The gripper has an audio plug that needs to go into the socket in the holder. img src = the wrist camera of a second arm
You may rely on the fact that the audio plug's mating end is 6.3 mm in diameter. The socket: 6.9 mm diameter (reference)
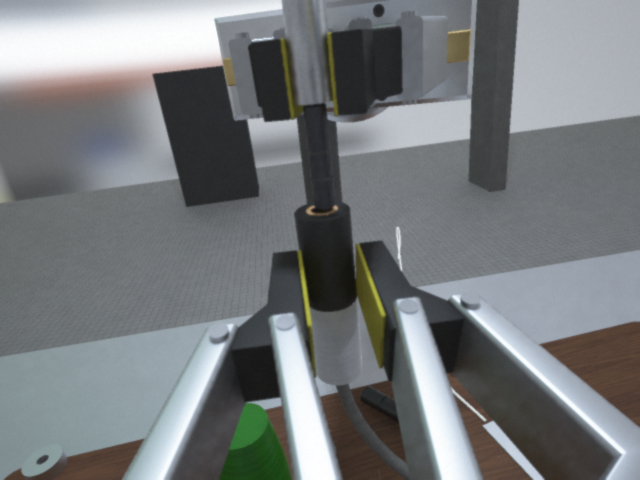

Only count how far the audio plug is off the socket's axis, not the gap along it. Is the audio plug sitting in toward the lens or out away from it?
in

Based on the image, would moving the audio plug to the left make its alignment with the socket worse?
No

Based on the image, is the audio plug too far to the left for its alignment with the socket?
No

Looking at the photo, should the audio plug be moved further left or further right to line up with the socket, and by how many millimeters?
Further left, 1 mm
